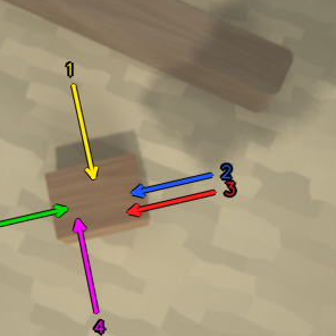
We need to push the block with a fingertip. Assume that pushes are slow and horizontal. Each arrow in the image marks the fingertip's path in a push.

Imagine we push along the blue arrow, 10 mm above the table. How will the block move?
It slides along with almost no turn.
